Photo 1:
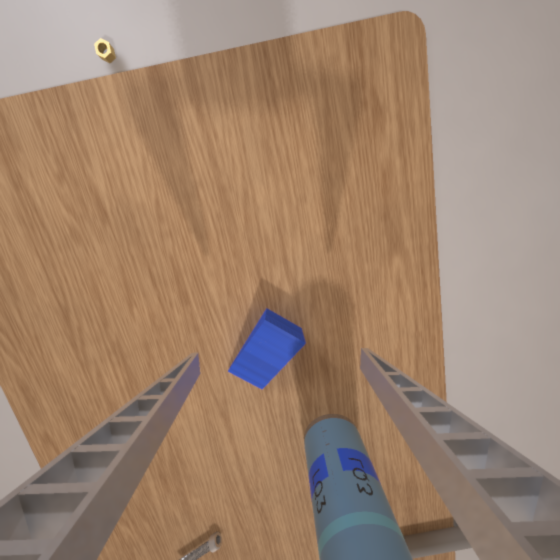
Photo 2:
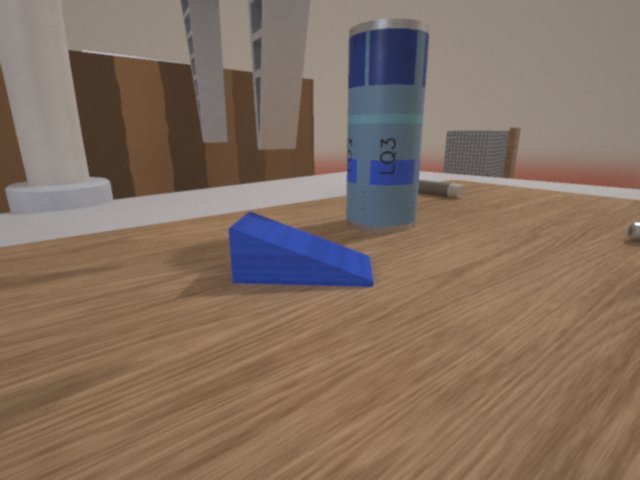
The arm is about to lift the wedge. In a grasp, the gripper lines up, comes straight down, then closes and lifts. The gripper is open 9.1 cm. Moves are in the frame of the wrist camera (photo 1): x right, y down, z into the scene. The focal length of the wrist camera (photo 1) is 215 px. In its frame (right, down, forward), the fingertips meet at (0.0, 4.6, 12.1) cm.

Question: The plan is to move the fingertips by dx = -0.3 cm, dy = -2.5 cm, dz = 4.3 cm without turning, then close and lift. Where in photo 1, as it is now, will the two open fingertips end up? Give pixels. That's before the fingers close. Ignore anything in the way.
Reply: (216, 308) and (334, 305)

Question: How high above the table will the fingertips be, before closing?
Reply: 1.7 cm

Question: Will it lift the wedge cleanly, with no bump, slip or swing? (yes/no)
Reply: no

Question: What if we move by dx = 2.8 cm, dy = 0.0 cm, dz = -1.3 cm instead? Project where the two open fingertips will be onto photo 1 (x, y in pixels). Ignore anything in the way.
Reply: (245, 373) and (425, 368)

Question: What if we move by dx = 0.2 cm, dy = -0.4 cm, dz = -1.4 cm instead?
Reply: (193, 366) and (376, 360)
